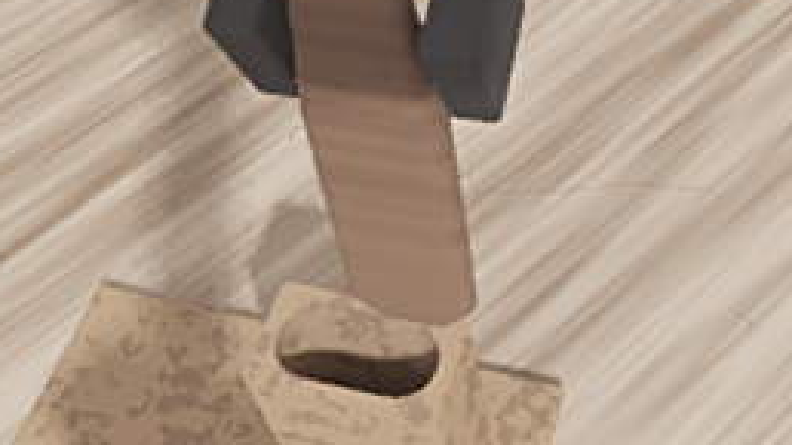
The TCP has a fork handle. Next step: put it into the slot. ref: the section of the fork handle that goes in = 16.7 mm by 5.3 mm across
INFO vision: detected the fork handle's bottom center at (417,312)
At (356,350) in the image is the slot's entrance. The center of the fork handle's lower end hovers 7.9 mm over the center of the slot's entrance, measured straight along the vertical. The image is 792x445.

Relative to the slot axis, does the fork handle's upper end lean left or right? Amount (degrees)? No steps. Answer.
Right, 2°

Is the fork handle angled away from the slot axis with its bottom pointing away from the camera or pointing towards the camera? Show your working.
If it were straight, the fork handle would be seen about 31° from end-on
It's seen about 37° from end-on
Its upper end leans 37 - 31 = 6° away from the camera, so its bottom points towards the camera
Answer: Towards

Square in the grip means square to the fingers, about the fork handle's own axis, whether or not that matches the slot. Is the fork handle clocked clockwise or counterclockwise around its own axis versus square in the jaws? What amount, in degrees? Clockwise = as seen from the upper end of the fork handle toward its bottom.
Clockwise, 3°
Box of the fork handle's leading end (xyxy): [380, 297, 454, 327]
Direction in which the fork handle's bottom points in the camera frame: [0.04, 0.64, 0.76]
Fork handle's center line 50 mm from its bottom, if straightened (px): (346,44)
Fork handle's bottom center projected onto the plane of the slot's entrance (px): (425,342)
